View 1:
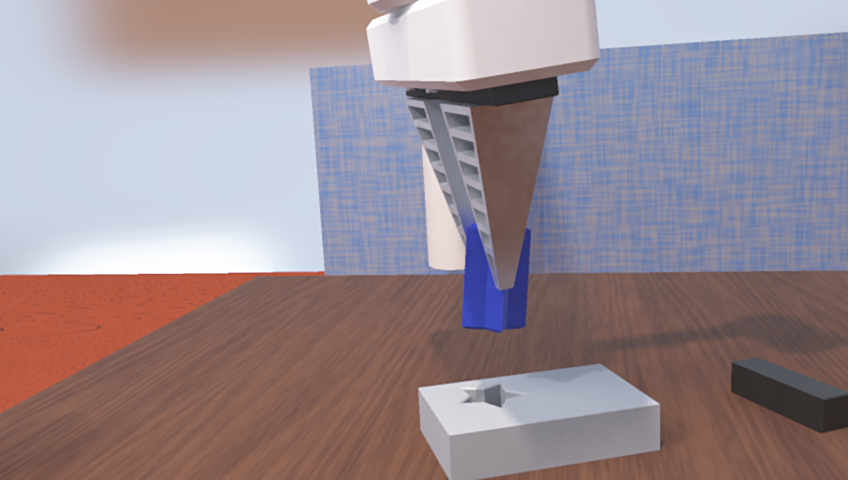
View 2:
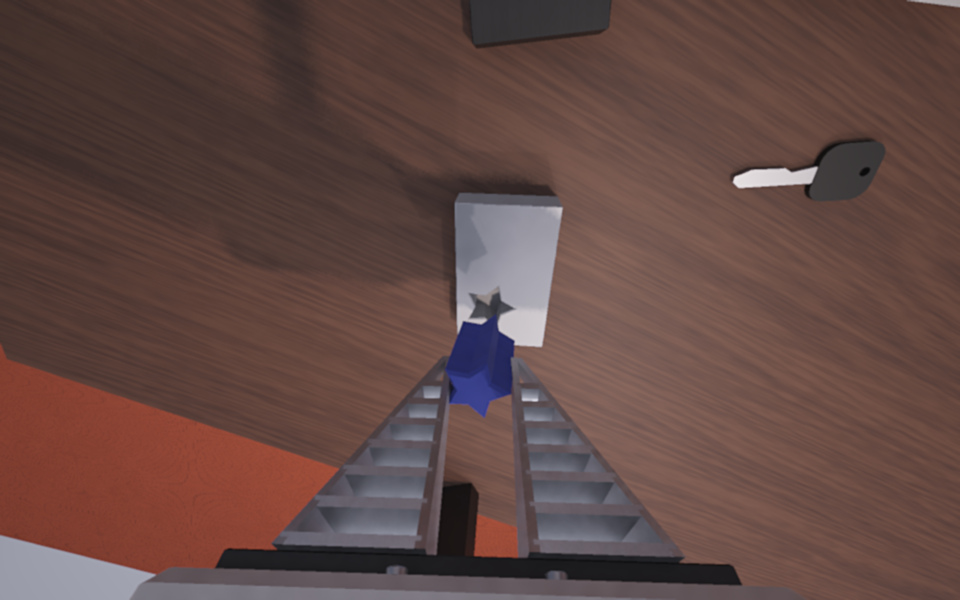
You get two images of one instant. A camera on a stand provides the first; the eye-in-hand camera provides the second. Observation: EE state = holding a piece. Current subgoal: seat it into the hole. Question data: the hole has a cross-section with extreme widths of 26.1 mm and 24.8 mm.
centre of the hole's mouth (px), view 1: (489, 394)
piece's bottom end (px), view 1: (490, 327)
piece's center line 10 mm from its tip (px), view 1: (491, 301)
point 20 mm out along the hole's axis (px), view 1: (487, 345)
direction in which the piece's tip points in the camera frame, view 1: [-0.05, 1.00, 0.09]
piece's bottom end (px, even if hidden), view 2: (486, 336)
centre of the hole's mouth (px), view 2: (489, 307)
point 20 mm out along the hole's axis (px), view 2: (487, 329)
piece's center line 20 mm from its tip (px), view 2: (480, 361)
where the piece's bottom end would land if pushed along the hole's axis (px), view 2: (489, 305)
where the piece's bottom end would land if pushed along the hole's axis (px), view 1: (493, 394)
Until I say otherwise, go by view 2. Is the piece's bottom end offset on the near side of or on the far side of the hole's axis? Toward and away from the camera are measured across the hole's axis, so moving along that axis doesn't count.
near side
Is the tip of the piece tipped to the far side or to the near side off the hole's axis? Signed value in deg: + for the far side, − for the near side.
+6
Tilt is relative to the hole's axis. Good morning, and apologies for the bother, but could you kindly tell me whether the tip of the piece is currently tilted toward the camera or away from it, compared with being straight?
Away
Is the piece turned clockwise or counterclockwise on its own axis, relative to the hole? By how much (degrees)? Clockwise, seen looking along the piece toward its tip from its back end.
0°
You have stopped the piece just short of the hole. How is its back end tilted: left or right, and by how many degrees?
Left, 3°
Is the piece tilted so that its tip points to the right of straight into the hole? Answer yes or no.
yes
